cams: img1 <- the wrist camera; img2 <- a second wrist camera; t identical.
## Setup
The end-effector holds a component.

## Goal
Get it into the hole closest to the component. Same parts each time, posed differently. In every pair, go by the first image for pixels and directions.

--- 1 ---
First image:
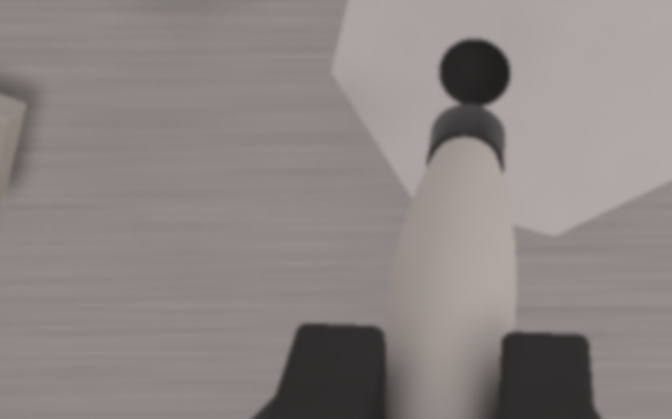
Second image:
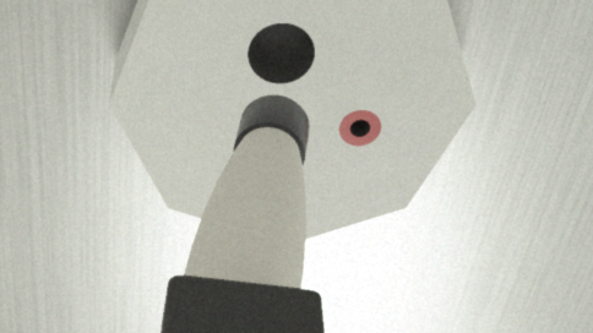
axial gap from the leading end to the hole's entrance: 2.45 cm

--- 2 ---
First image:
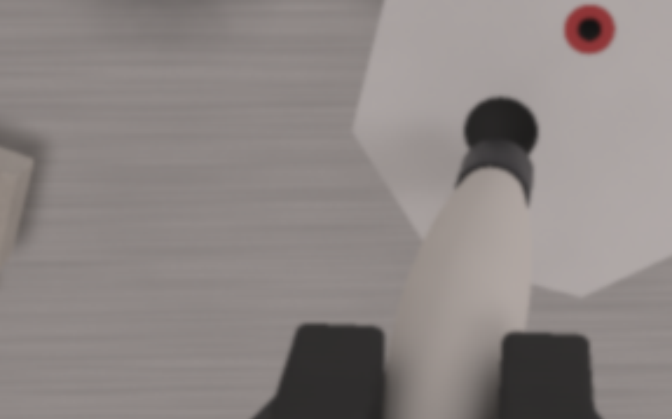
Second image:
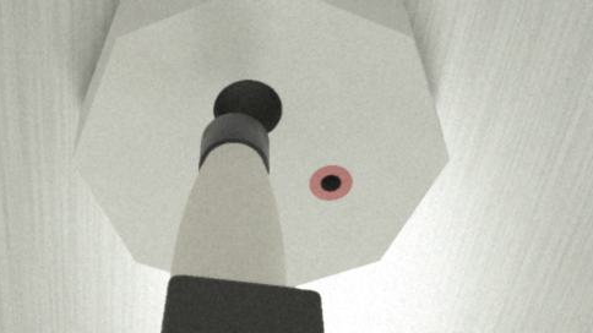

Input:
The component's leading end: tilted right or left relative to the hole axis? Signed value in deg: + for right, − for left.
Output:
+5
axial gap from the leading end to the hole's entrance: 1.12 cm

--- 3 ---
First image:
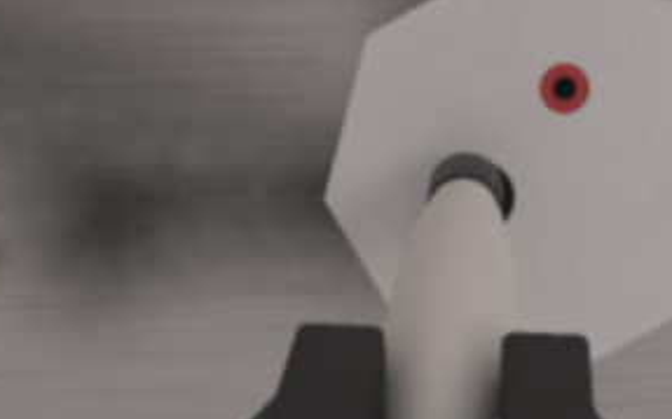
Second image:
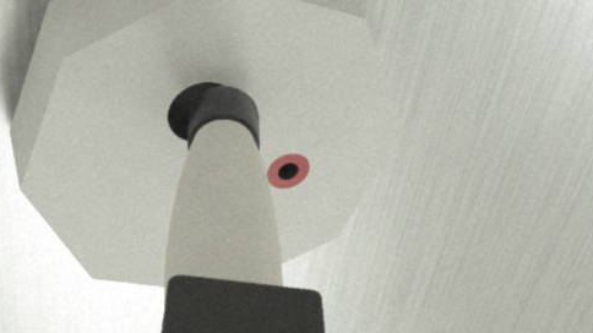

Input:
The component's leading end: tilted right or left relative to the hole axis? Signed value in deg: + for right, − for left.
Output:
+3
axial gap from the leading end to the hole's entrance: 0.33 cm

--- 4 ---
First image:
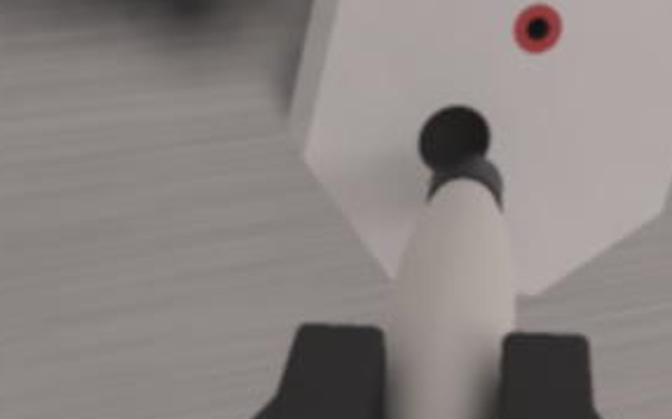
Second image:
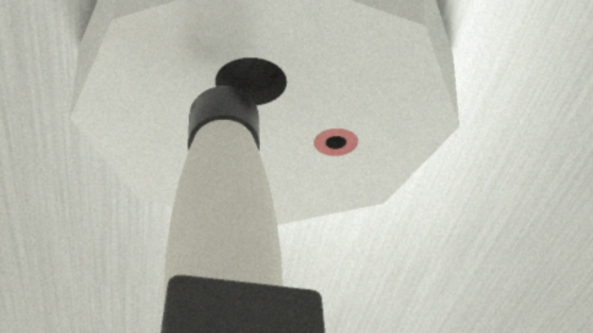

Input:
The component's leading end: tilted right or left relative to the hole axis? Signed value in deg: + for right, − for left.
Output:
+18
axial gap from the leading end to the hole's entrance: 0.81 cm

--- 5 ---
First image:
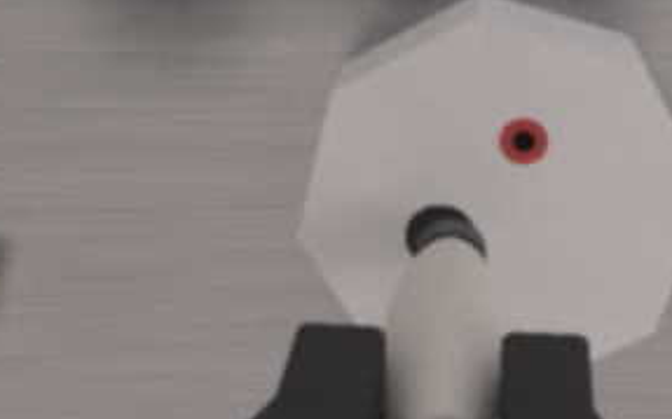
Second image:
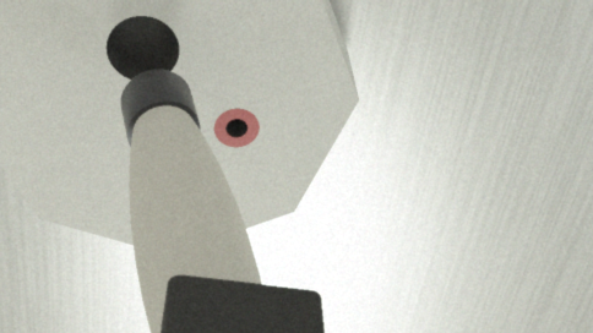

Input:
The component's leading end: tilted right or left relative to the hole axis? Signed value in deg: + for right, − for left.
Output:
-1
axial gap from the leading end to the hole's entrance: 1.14 cm

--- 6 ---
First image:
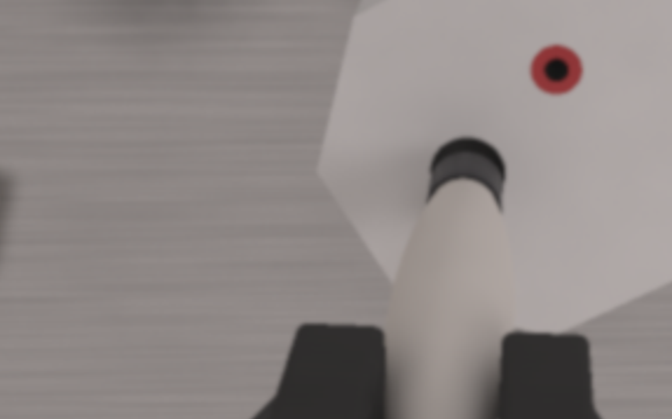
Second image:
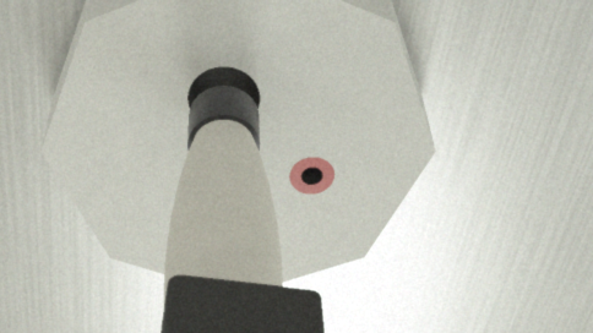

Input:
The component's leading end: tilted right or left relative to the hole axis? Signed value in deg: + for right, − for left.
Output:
0
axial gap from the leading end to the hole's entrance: 0.51 cm
